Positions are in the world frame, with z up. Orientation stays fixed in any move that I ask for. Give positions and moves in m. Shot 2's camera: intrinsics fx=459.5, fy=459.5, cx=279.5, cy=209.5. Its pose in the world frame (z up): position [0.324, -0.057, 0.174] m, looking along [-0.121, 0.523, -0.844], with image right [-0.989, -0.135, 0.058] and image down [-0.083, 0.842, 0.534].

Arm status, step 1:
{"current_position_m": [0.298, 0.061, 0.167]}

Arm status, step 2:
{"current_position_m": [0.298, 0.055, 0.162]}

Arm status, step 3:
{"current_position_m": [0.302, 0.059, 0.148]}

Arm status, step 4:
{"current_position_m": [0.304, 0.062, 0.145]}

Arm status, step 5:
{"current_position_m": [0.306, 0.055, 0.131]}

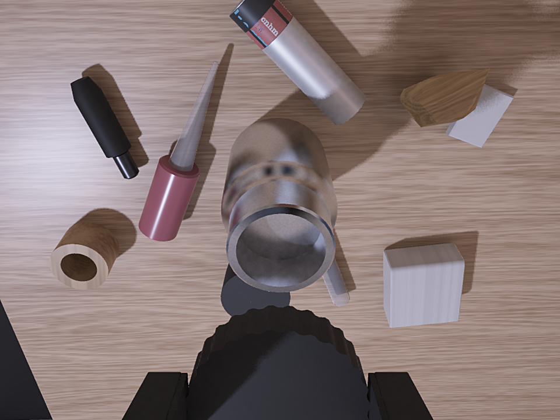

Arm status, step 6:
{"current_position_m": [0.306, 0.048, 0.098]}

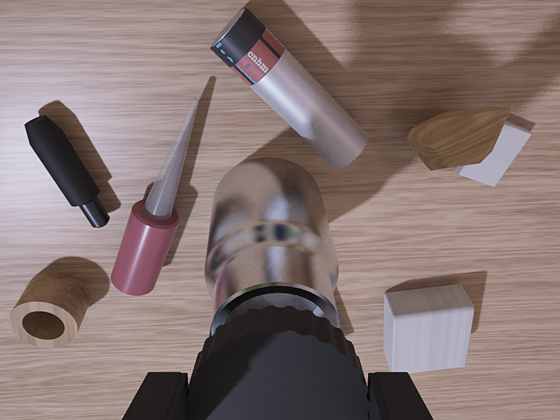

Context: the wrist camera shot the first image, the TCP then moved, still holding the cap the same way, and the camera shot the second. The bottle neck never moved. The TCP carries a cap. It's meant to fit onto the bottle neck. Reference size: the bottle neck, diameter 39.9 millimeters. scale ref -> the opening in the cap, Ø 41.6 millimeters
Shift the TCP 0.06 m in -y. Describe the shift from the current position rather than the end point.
[0.000, -0.060, 0.000]

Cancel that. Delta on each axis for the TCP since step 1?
[0.008, -0.013, -0.069]
